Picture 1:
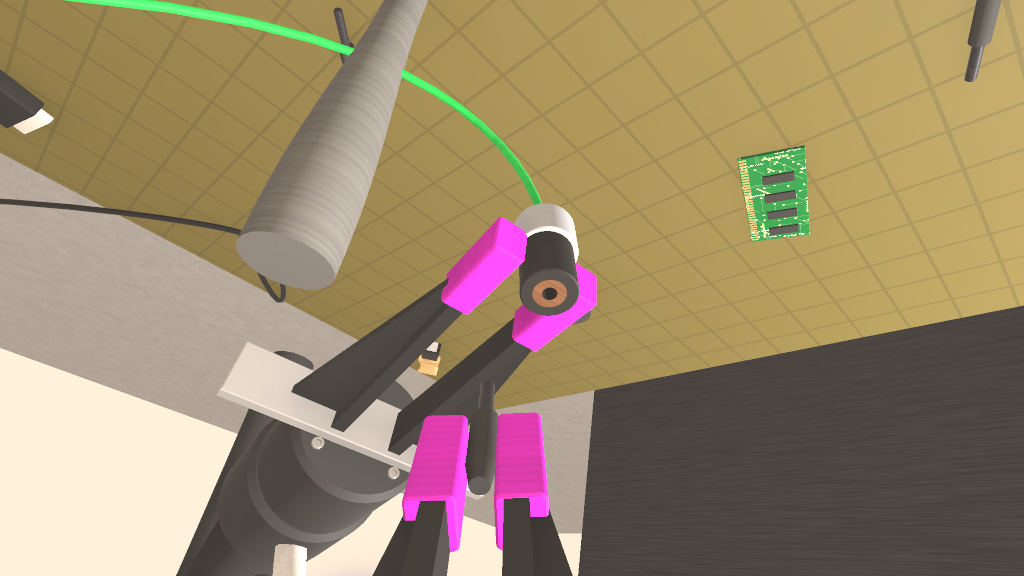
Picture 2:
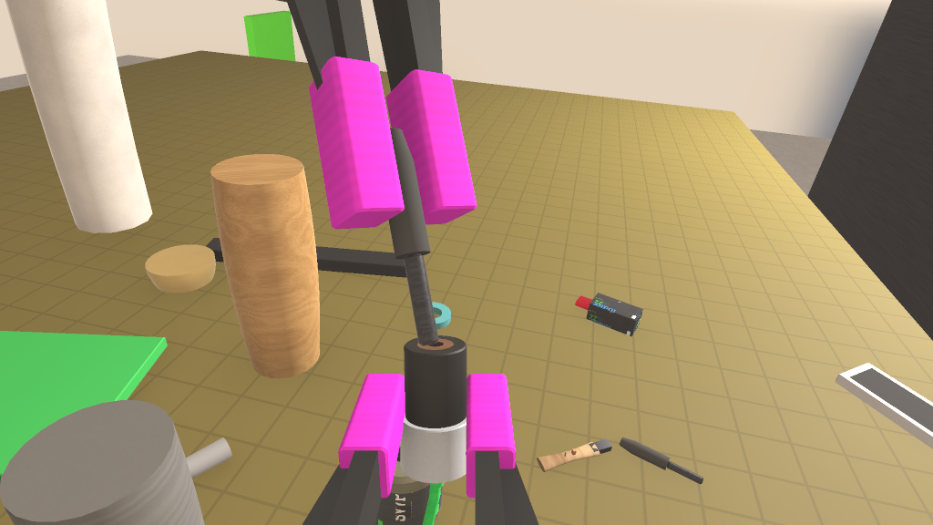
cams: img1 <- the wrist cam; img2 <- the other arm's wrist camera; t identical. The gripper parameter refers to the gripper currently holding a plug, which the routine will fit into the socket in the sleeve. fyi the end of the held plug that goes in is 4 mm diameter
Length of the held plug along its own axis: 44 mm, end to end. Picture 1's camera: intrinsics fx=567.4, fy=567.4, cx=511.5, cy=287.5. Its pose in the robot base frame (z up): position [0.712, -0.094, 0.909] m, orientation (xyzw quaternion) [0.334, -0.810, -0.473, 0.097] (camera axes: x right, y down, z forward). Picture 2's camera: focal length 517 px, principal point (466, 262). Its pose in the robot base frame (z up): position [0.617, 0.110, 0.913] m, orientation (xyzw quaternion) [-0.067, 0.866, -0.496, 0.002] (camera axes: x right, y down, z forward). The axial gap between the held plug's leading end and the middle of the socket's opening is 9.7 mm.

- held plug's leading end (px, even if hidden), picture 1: (487, 385)
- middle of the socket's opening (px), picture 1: (549, 293)
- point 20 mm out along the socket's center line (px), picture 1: (554, 344)
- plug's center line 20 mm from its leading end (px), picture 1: (484, 423)
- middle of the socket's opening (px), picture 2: (435, 344)
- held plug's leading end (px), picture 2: (429, 344)
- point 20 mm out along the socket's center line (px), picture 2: (434, 267)
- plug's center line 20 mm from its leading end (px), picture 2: (411, 245)
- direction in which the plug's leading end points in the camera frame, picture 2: [0.19, 0.98, -0.11]
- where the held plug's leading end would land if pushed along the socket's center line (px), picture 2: (430, 391)
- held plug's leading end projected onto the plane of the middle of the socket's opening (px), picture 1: (488, 361)
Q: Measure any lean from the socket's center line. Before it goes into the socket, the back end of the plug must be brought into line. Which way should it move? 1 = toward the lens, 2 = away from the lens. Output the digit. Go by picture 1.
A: 2
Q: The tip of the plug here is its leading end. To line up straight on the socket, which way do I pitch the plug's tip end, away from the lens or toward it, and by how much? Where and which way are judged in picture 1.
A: Toward the lens, 19°
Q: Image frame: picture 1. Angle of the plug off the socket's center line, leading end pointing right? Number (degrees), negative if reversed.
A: 0
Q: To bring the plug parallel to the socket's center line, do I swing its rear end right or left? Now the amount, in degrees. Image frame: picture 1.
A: 0°
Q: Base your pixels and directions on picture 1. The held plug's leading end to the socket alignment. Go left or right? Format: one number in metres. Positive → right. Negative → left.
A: 0.0174
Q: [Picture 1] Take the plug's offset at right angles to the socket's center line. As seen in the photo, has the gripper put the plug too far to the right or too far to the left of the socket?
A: It has put it too far to the left.
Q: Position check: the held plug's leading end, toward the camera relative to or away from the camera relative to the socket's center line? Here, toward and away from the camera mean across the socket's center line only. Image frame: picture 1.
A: away
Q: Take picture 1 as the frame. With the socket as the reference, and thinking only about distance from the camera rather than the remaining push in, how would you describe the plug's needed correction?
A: Closer to the camera
